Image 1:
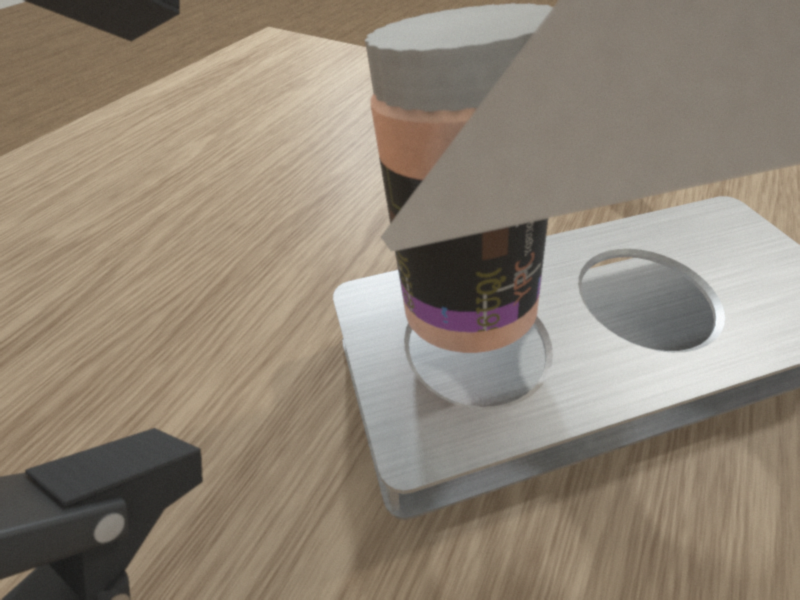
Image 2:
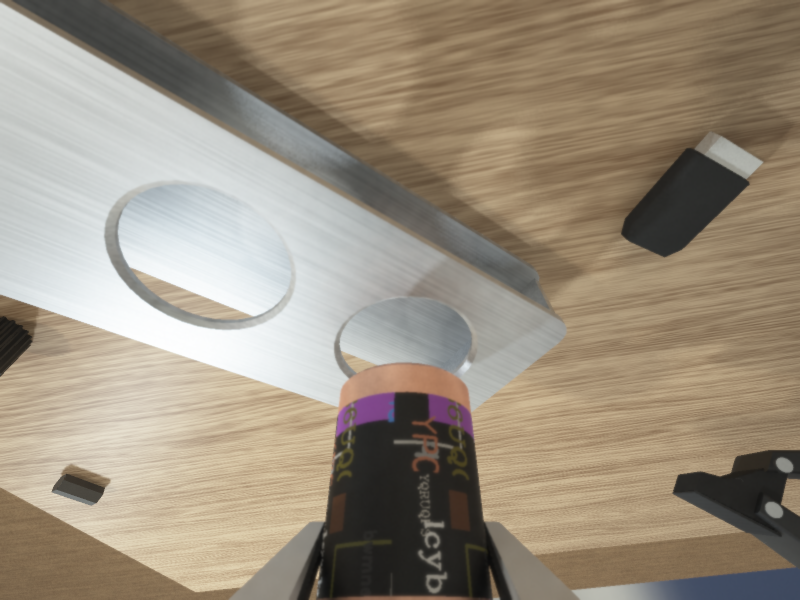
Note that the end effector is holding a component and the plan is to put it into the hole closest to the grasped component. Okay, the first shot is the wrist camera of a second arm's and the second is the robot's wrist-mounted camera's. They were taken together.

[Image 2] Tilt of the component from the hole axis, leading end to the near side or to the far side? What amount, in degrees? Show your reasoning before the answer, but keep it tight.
If it were straight, the component would be seen about 53° from end-on
It's seen about 63° from end-on
Its rear end leans 63 - 53 = 10° to the far side, so its leading end points to the near side
So: near side, 10 degrees

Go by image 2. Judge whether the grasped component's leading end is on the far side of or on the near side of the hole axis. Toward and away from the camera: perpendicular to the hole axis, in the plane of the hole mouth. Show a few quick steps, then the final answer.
Image 2: leading end at [404, 392], hole at [406, 352]
Image 1: leading end at [469, 307], hole at [477, 341]
Let g be the gap along the axis, d the offset away from image 2's camera, and s the offset to the right in image 2
s ≈ -1.7 mm
In image 2 it looks 15.5 mm out along the axis: 0.73 g + 0.68 d = 15.5
In image 1 it looks -5.4 mm across the axis (right is positive): -0.94 d - 0.35 s = -5.4
Solving: g = 15.3 mm, d = 6.4 mm
So: far side

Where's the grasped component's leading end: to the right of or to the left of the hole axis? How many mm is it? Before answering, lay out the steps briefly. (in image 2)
Leading end at [404, 392], hole at [406, 352]
Gap along the axis ≈ 15.2 mm
Pushed straight in, it lands at [402, 362]
Its miss has a component of 4.0 px left
Scale that way ≈ 2.42 px/mm
Offset = 4.0 / 2.42 = 1.7 mm
So: left, 1.7 mm

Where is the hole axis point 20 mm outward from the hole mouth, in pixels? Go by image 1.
[484, 310]

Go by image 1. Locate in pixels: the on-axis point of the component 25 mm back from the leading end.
[468, 253]

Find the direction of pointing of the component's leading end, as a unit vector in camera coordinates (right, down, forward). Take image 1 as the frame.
[0.13, 0.74, 0.66]

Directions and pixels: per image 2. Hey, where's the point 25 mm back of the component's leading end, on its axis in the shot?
[404, 458]

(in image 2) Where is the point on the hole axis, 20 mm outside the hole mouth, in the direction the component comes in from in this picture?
[408, 392]

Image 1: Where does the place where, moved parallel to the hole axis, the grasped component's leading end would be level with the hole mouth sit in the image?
[465, 330]

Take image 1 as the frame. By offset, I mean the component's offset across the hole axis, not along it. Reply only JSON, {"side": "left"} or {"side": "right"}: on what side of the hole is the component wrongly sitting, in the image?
{"side": "left"}

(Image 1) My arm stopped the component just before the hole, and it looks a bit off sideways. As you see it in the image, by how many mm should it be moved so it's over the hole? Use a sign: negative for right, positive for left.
-5.3 mm
